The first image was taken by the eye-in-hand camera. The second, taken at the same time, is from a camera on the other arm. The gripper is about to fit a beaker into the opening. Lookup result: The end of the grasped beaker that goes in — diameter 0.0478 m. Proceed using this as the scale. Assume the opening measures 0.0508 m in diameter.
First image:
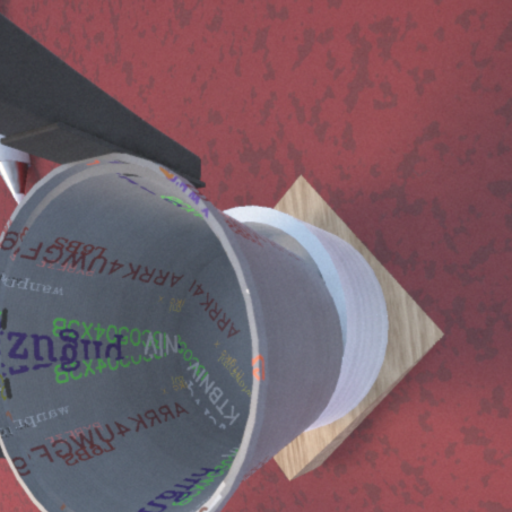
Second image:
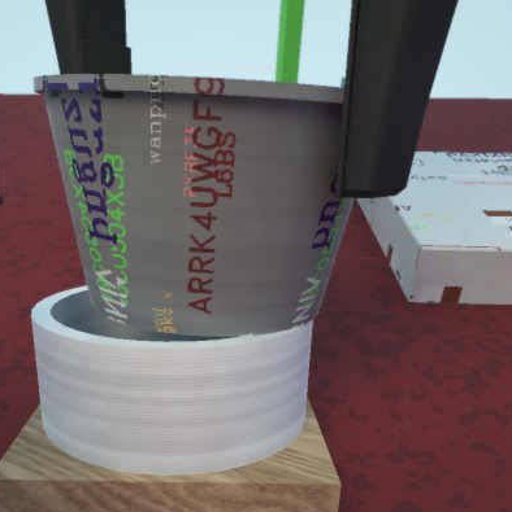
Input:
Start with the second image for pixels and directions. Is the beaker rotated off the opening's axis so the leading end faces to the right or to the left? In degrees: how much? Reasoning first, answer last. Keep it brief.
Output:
Leading end at [205, 299]
30 mm back along its center line: [211, 146]
If it were straight, that would be at [207, 146]
The difference has a component of 4.7 px to the right
At about 5.22 px/mm, that's 4.7 / 5.22 = 0.9 mm
Its tail end leans asin(0.9 / 30) = 2° that way, so its leading end points to the left
Final answer: 2 degrees left
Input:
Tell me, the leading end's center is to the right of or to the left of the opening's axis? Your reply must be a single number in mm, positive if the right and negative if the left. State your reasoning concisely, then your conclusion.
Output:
Leading end at [205, 299], opening at [174, 305]
Gap along the axis ≈ 1.3 mm
Pushed straight in, it lands at [205, 305]
Its miss has a component of 31.0 px to the right
Scale that way ≈ 4.72 px/mm
Offset = 31.0 / 4.72 = 6.6 mm
Final answer: 6.6
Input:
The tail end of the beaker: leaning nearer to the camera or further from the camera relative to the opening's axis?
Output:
nearer
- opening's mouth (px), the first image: [240, 326]
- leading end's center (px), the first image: [253, 344]
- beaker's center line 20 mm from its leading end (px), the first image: [189, 349]
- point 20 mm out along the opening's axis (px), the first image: [176, 323]
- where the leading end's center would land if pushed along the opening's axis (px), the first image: [257, 344]
